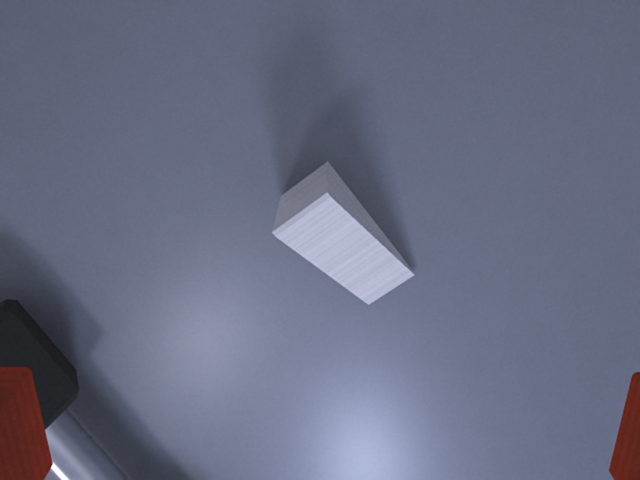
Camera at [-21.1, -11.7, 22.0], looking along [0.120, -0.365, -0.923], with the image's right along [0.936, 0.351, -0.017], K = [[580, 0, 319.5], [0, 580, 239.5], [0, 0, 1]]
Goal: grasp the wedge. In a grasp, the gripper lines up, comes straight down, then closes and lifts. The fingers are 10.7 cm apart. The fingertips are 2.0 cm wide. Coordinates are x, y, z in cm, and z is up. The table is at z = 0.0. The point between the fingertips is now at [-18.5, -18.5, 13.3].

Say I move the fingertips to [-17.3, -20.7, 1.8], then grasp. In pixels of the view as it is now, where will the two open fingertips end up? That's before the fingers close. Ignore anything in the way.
[201, 271] and [479, 273]

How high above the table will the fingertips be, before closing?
1.8 cm

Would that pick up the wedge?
No

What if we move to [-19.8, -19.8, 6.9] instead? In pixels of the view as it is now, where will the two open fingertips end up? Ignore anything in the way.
[93, 293] and [457, 295]

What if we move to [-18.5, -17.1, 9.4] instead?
[128, 266] and [574, 268]

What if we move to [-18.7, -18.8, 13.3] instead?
[32, 429] and [601, 434]

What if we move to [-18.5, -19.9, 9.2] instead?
[106, 351] and [517, 354]
